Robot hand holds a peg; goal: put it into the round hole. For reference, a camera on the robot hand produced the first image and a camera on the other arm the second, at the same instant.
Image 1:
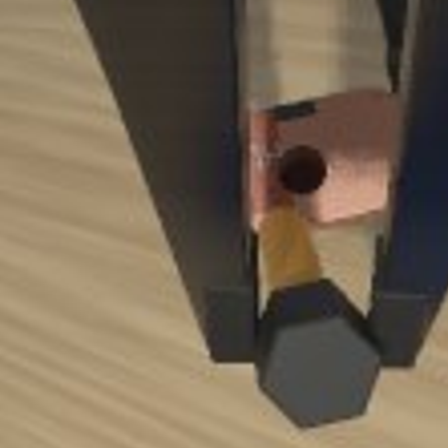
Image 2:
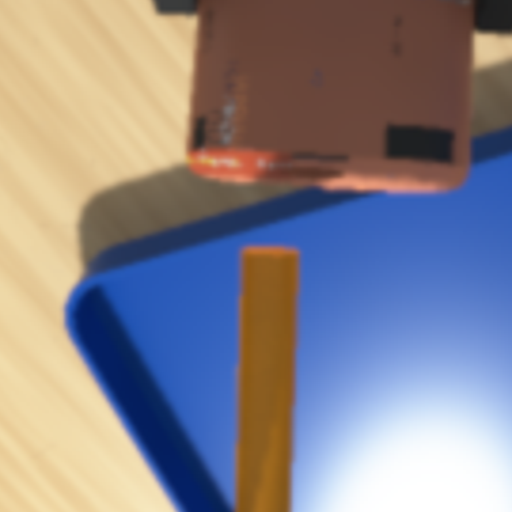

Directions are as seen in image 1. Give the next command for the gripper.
Swing the peg's tail end 5° left and 15° toward the top of the picture, pivoting on its tip. Shift the peg 3 mm right and 12 mm toward the top of the picture. Then guide it straight in.
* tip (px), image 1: (283, 231)
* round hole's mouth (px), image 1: (302, 170)
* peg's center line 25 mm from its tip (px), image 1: (292, 265)
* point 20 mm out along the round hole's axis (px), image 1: (301, 160)
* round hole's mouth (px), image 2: (312, 173)
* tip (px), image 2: (270, 250)
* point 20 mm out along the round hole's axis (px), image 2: (304, 308)
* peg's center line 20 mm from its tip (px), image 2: (266, 376)
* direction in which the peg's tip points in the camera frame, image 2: [0.04, -1.00, -0.07]
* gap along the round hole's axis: 10 mm
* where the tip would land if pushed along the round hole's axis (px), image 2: (275, 184)
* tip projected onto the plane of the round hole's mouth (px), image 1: (284, 233)
